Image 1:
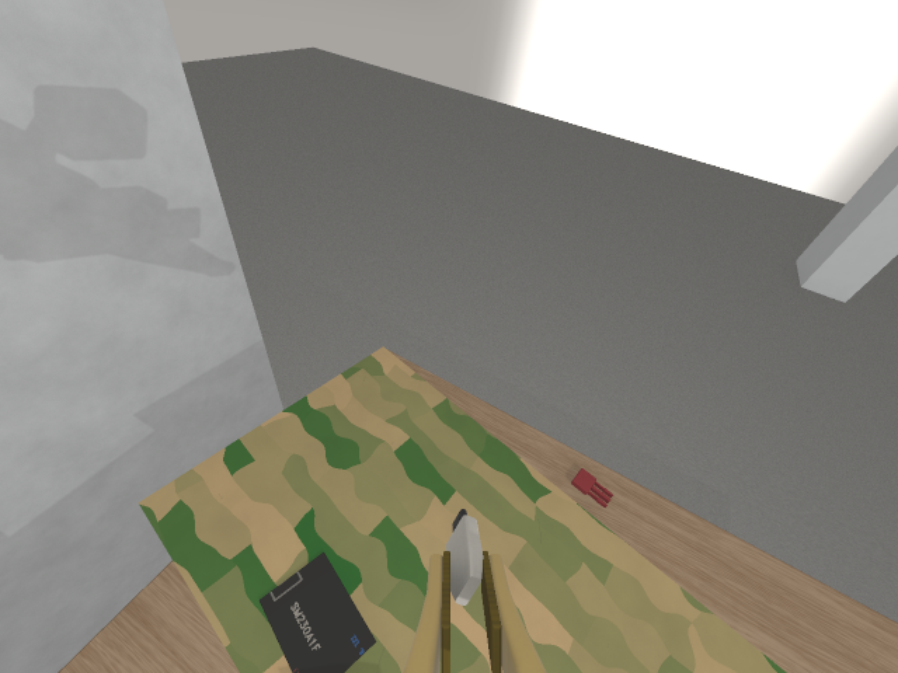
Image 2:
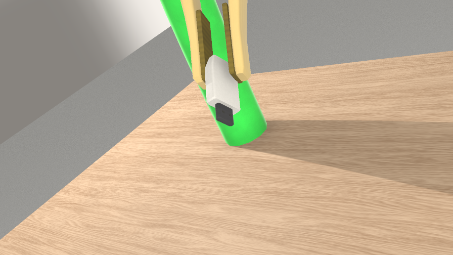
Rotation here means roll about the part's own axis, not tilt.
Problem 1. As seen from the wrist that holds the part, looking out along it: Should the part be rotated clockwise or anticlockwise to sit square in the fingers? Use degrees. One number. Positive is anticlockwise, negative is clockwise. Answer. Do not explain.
27
